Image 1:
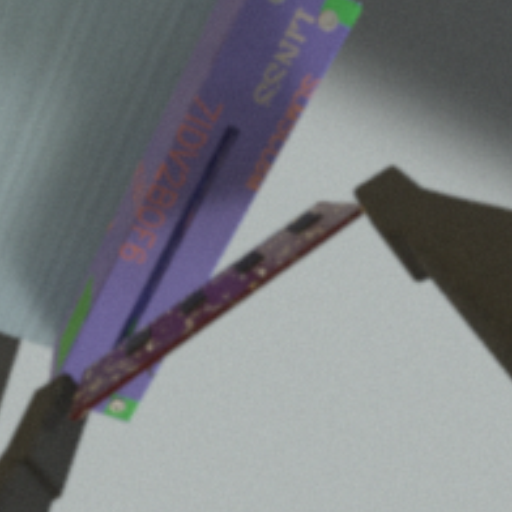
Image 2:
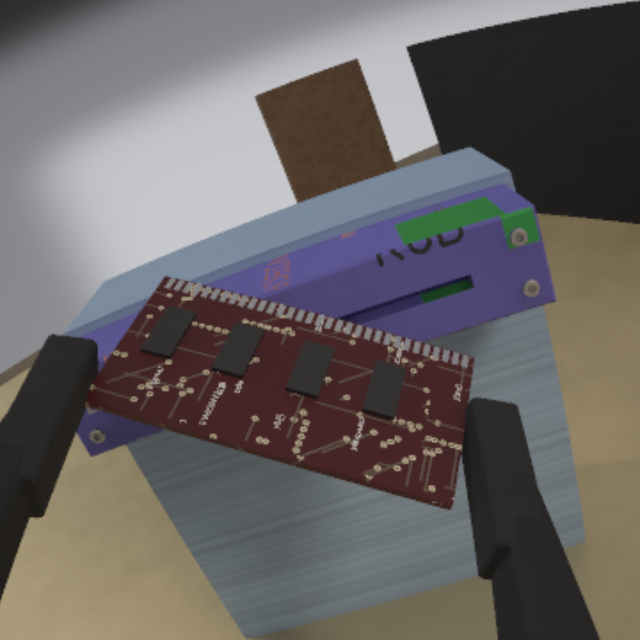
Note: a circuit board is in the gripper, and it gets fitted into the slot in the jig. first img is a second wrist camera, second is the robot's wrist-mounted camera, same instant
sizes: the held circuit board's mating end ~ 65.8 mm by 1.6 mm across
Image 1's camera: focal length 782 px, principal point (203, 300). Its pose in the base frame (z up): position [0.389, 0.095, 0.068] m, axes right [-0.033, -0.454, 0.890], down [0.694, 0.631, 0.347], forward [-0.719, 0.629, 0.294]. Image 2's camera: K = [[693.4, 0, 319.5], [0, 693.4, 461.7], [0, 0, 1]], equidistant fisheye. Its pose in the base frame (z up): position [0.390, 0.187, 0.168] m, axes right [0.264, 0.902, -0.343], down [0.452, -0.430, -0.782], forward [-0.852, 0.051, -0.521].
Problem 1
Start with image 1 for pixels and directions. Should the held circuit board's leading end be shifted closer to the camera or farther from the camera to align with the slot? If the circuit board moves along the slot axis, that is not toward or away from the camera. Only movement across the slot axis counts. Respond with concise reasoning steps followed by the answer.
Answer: Image 1: leading end at (202, 288), slot at (168, 252)
Image 2: leading end at (316, 315), slot at (327, 328)
Let g be the gap along the axis, d the offset away from image 1's camera, and s the offset to the right in image 1
s ≈ 6.7 mm
In image 1 it looks 8.9 mm out along the axis: 0.46 g + 0.89 d - 0.03 s = 8.9
In image 2 it looks -2.8 mm out along the axis: 0.38 g - 0.69 d - 0.61 s = -2.8
Solving: g = 11.3 mm, d = 4.4 mm
=> Closer

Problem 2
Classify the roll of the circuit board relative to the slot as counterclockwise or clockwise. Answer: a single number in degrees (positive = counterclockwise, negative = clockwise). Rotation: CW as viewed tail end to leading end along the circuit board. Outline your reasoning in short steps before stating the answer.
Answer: Across its leading end, its midline runs from (90, 369) to (315, 207)
Matched to the slot, that would run from (145, 411) to (261, 160)
So it's rolled about 30° clockwise
=> -30

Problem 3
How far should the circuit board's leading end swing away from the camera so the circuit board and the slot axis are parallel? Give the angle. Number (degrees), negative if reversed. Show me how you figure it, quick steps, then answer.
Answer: If it were straight, the circuit board would be seen about 30° from end-on
It's seen about 8° from end-on
Its tail end leans 30 - 8 = 22° closer to the camera, so its leading end points farther from the camera
=> -22
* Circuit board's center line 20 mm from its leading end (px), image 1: (210, 300)
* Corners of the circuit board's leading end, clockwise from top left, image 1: (88, 366), (313, 204), (317, 210), (92, 371)
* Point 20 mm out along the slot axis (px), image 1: (173, 294)
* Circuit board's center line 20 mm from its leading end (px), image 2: (289, 381)
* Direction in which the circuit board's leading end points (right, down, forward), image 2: [0.24, -0.74, 0.62]
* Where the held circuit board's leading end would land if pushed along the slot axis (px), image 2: (315, 296)
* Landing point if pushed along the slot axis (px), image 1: (198, 264)

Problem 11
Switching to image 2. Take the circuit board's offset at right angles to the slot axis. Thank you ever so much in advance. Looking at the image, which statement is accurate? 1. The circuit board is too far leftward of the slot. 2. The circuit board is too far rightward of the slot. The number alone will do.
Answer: 1

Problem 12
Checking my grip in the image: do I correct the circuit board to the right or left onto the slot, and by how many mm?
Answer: Right, 2.2 mm
